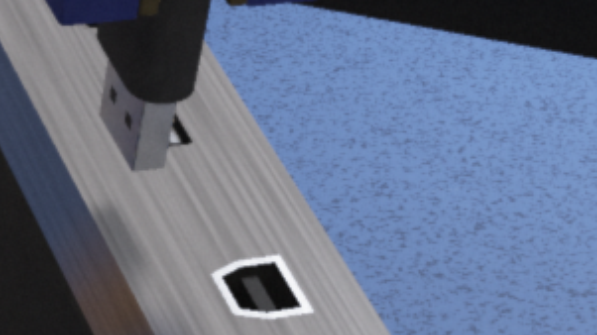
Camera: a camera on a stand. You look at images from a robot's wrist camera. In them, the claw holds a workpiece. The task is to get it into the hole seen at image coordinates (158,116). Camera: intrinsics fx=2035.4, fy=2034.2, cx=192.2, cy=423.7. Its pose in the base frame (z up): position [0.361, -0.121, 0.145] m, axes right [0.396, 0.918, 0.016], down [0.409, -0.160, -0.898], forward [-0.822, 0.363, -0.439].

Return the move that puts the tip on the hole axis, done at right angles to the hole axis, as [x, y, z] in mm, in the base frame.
[-12.8, 10.1, 4.8]
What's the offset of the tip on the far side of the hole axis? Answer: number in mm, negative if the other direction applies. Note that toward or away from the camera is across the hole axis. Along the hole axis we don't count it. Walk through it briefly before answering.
Tip at (131,141), hole at (158,116)
Gap along the axis ≈ 7.7 mm
Pushed straight in, it lands at (123,189)
Its miss has a component of 77.4 px to the near side
Scale that way ≈ 4.62 px/mm
Offset = 77.4 / 4.62 = 16.8 mm
Answer: -16.8
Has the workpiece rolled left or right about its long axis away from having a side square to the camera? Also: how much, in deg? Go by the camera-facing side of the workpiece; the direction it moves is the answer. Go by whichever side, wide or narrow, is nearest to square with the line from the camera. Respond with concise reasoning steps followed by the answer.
Across its tip, its midline runs from (114,144) to (147,139)
Square to the camera, that would run from (113,138) to (148,144)
So it's rolled about 27° right
Answer: Right, 27°
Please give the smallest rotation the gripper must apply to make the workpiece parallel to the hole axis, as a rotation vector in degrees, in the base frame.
[0, 0, 0]
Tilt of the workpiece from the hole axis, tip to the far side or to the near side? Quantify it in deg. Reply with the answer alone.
0°
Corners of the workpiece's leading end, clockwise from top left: (98,115), (130,111), (165,169), (132,173)
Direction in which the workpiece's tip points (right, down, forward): [-0.15, 0.70, 0.70]
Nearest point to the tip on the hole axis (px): (166,70)
